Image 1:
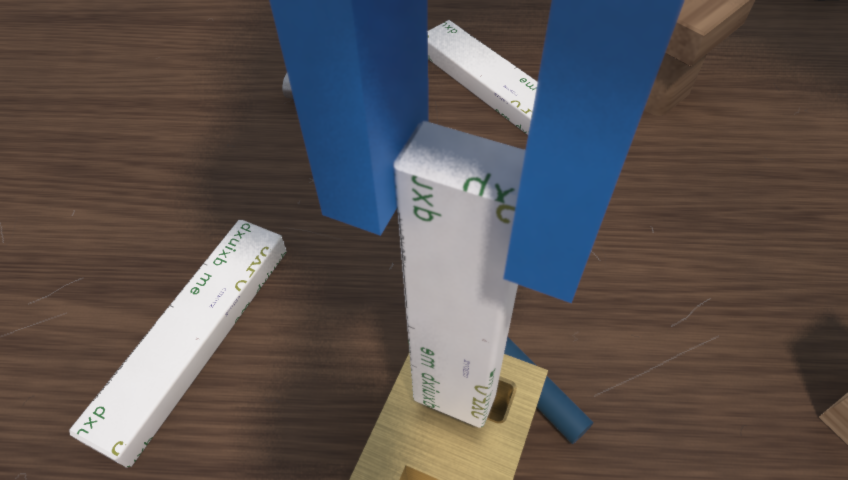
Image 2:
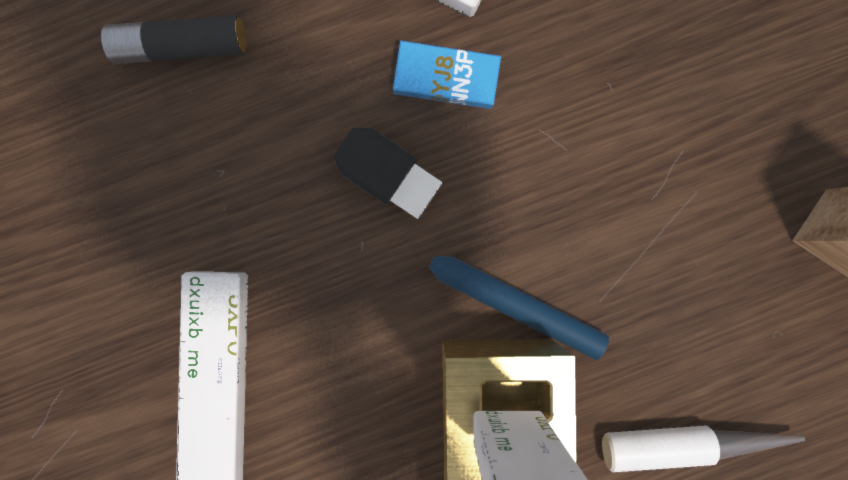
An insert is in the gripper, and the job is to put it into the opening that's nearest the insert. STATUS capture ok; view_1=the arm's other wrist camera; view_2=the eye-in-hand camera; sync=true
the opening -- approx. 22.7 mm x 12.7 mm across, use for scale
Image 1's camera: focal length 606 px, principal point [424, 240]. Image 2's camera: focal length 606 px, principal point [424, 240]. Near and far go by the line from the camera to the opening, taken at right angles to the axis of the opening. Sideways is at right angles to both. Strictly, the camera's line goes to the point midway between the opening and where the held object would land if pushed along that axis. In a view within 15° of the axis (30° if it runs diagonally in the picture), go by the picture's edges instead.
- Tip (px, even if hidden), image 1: [454, 397]
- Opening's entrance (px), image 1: [473, 389]
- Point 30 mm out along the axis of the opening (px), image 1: [479, 347]
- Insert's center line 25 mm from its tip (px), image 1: [456, 360]
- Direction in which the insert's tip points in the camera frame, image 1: [0.02, 0.59, 0.81]
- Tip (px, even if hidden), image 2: [507, 428]
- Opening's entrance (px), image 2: [516, 402]
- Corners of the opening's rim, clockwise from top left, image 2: [482, 383], [550, 382], [551, 420], [482, 421]
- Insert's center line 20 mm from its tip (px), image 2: [516, 449]
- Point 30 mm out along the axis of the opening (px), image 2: [532, 430]
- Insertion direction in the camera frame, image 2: [0.00, 0.00, 1.00]
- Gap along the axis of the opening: 0.64 cm
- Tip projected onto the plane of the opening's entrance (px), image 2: [505, 422]
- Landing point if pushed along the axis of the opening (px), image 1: [453, 404]
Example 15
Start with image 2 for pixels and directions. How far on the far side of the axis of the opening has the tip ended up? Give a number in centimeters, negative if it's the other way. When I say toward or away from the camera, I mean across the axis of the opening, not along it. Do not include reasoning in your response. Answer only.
0.45
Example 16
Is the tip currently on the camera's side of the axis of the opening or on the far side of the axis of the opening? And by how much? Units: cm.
0.45 cm to the far side
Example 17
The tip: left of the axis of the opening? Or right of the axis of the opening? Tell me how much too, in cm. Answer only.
0.65 cm left
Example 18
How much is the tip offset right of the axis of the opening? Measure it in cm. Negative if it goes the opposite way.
-0.65
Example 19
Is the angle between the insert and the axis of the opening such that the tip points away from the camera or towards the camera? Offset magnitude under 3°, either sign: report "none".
none
